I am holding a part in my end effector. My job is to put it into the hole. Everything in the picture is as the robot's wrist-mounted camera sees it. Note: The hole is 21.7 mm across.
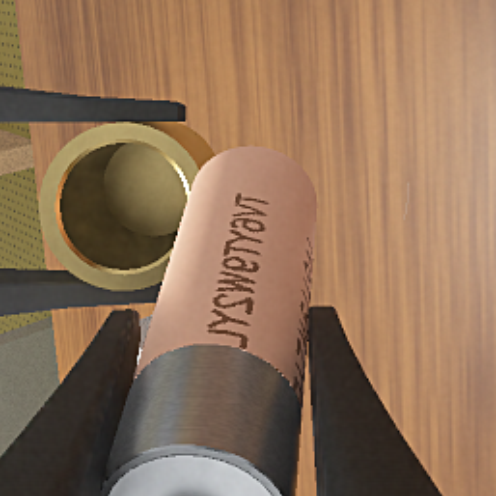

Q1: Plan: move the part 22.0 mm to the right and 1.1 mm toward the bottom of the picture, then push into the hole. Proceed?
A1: No. That move goes the wrong way. Tilt the part's tail end 4 degrees to the right and 23 degrees toward the top of the picture, pivoting on its leading end. Shift the part 22.0 mm to the left and 1.1 mm toward the bottom of the picture. Then slide it straight in.
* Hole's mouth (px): (123,206)
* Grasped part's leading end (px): (253,202)
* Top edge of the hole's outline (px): (123,142)
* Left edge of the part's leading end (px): (190,200)
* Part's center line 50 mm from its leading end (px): (216,400)
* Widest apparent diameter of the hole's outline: 128 px
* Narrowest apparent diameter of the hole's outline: 127 px
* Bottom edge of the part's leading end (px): (256,256)
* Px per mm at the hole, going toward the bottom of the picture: 5.9
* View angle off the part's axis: 29 degrees
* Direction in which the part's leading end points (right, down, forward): [0.06, -0.42, 0.90]

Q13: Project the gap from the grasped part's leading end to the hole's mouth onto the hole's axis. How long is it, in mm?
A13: Can't tell exactly from nearly end-on: roughly 0 to 10 mm. A look from the side would help.
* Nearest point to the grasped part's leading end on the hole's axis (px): (119,209)
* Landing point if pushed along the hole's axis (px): (254,199)
